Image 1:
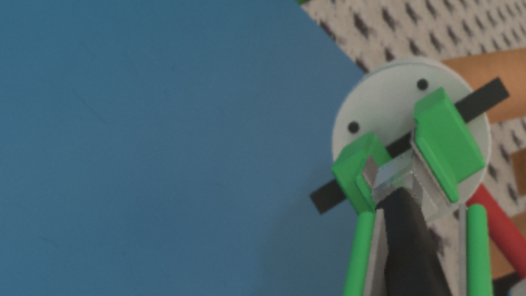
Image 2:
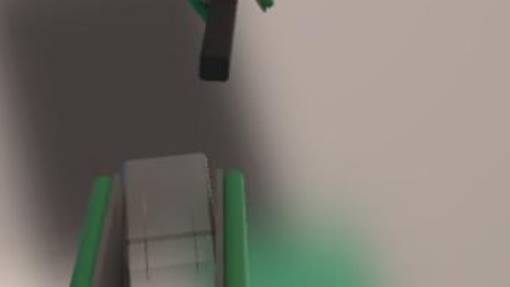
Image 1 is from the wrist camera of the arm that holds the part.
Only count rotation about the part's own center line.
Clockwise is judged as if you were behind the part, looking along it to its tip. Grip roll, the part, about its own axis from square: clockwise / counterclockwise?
Counterclockwise
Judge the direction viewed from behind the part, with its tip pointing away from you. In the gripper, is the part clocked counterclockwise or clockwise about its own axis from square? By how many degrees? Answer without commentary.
Counterclockwise, 32°
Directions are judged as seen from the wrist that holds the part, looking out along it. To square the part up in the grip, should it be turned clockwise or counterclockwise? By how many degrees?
Clockwise, 32°
